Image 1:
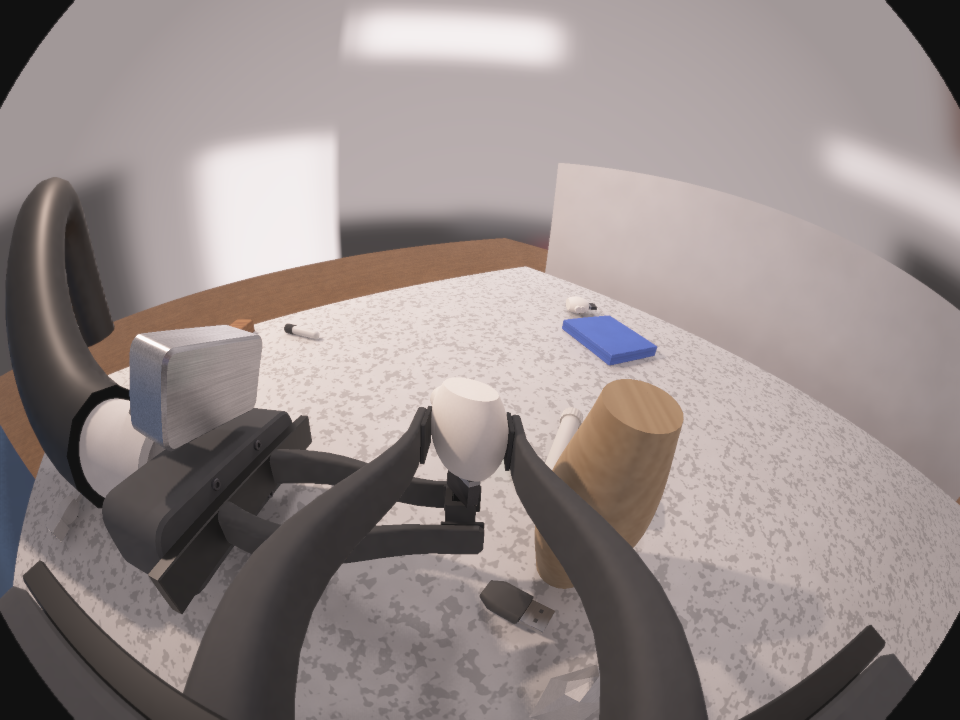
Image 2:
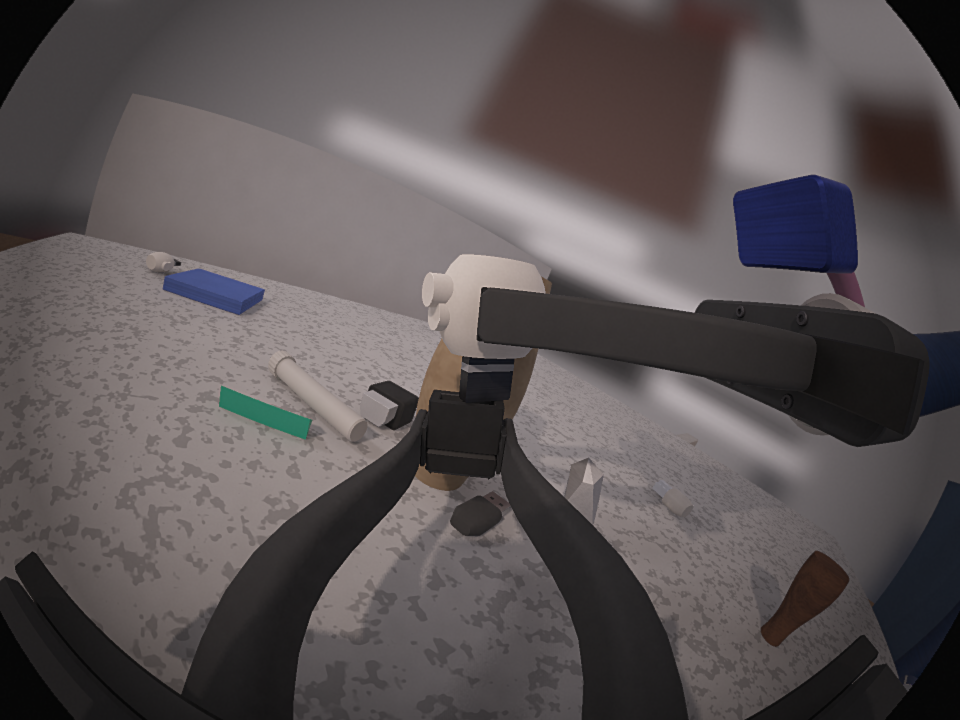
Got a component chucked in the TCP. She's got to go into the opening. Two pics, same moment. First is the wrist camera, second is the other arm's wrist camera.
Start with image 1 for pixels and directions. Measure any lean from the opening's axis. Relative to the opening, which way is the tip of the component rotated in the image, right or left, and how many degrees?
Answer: Left, 2 degrees
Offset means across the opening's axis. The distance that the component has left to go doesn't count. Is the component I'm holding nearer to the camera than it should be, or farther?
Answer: It's nearer than it should be.
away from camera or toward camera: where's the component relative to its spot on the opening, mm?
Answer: toward camera, 5 mm
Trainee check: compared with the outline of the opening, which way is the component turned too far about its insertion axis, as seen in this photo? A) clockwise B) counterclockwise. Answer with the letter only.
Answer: B
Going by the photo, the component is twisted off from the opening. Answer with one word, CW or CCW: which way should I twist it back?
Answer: CW
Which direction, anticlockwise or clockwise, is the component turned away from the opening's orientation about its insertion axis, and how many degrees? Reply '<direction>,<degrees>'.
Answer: anticlockwise,29
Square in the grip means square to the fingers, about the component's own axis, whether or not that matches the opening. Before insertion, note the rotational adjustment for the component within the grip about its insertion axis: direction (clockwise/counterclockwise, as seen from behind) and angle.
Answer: Clockwise, 31°
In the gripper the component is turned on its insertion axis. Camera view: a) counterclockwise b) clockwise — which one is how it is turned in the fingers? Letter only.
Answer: a
